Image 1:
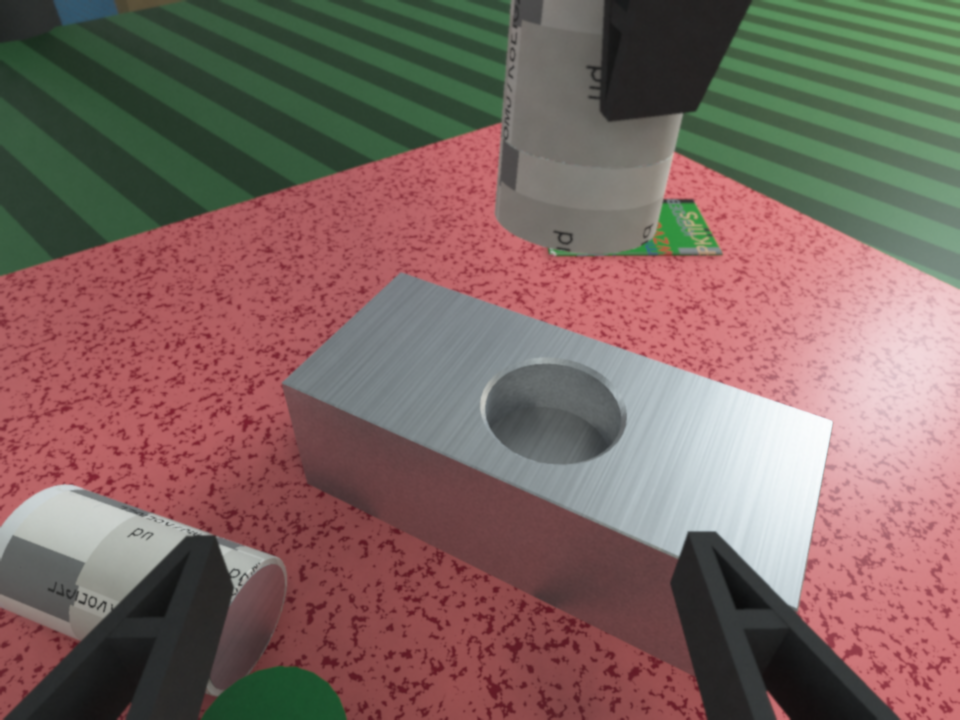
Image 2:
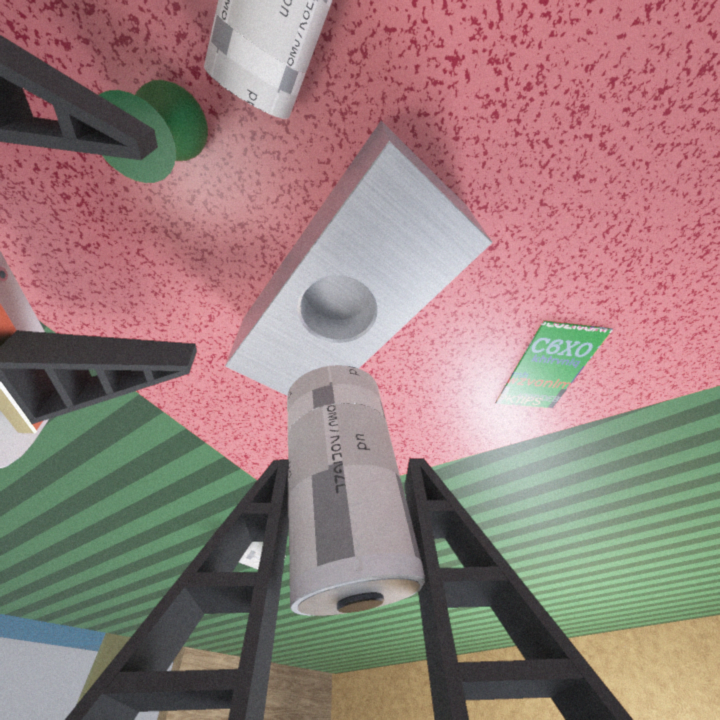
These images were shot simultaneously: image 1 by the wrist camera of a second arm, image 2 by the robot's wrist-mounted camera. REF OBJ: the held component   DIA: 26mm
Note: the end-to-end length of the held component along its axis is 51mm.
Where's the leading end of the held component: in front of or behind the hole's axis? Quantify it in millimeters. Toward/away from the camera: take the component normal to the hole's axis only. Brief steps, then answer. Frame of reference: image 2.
Image 2: leading end at x=333, y=396, hole at x=337, y=311
Image 1: leading end at x=574, y=219, hole at x=553, y=407
Let g be the gap along the axis, d the offset away from image 2's camera, and s the offset to the right in image 2
s ≈ -0.1 mm
In image 2 it looks 23.9 mm out along the axis: 0.55 g + 0.83 d = 23.9
In image 1 it looks -1.0 mm across the axis (right is positive): 0.96 d - 0.28 s = -1.0
Solving: g = 45.1 mm, d = -1.1 mm
=> 1.1 mm in front
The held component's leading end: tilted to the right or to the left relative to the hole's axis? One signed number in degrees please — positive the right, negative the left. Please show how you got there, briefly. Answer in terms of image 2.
Leading end at x=333, y=396
50 mm back along its center line: x=359, y=598
If it were straight, that would be at x=324, y=597
The difference has a component of 36.5 px to the right
At about 5.38 px/mm, that's 36.5 / 5.38 = 6.8 mm
Its rear end leans asin(6.8 / 50) = 8° that way, so its leading end points to the left
=> -8
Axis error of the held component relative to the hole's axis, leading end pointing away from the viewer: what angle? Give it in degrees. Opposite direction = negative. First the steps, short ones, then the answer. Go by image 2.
If it were straight, the held component would be seen about 47° from end-on
It's seen about 51° from end-on
Its rear end leans 51 - 47 = 4° away from the viewer, so its leading end points toward the viewer
=> -4
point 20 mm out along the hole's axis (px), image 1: x=563, y=334
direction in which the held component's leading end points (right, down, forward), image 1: [-0.06, 0.82, 0.57]
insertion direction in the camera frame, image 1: [-0.02, 0.73, 0.68]
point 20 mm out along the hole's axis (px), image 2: x=336, y=344
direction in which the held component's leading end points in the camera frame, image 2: [-0.16, -0.71, 0.69]
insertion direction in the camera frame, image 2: [-0.03, -0.67, 0.74]
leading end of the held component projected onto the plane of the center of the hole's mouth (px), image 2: x=337, y=309
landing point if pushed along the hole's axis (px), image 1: x=548, y=407
